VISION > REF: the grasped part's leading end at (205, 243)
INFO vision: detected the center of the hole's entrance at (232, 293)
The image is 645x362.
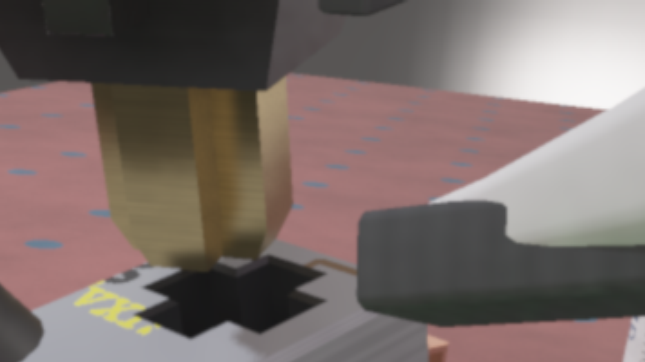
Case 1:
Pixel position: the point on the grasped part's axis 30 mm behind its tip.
(183, 27)

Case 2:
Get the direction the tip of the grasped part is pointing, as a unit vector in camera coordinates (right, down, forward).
[0.04, 0.83, 0.55]

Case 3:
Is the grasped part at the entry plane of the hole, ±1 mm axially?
no

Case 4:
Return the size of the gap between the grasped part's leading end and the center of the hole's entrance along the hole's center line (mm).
4.8 mm

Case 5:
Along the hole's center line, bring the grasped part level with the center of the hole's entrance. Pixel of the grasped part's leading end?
(210, 274)

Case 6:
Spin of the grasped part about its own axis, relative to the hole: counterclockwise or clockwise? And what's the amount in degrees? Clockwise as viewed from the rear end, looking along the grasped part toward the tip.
counterclockwise, 27 deg

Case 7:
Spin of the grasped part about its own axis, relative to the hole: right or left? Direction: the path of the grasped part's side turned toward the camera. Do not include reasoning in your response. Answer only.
right

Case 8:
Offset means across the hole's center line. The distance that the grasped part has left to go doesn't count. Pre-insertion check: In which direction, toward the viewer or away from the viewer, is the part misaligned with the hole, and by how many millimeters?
Away from the viewer, 8.1 mm

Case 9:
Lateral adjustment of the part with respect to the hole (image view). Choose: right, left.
Right

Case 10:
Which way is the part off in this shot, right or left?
It's off to the left.

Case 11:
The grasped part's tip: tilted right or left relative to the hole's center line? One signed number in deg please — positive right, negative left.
-2

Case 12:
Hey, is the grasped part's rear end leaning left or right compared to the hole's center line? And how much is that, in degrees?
right, 2 deg
